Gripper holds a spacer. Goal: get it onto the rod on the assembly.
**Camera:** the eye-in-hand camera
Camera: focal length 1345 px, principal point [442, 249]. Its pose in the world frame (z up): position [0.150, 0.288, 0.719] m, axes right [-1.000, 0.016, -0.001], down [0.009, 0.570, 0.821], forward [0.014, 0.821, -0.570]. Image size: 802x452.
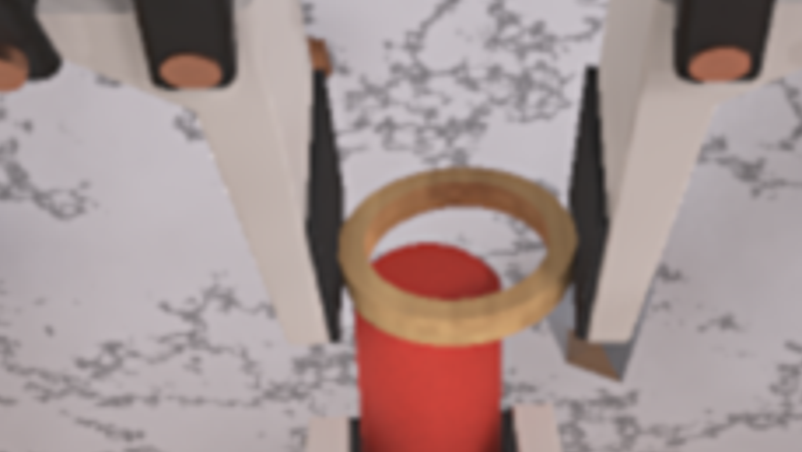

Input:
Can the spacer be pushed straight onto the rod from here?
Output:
Not yet. Tilt the spacer's back end 3° right and 5° away from the camera, pivoting on its leading end. Move the spacer 4 mm left. Then slide it straight on.

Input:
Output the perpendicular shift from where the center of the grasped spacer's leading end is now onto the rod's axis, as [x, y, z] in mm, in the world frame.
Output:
[3.8, 0.0, 0.0]

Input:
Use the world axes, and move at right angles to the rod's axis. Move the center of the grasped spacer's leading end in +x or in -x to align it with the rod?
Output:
+x

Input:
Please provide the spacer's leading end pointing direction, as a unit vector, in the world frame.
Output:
[-0.04, 0.97, 0.25]

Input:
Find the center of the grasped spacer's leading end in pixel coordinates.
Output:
[458, 264]

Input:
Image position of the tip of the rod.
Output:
[426, 276]

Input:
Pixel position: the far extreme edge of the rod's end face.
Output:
[426, 242]

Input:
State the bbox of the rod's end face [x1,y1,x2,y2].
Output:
[367, 242, 486, 312]

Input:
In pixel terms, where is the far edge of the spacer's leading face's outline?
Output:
[455, 192]

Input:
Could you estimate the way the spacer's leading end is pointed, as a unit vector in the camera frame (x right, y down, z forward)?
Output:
[0.06, 0.76, 0.65]

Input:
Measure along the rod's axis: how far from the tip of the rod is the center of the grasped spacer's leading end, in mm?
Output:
2 mm

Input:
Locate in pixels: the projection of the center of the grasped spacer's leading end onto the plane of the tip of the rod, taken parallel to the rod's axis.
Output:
[458, 275]
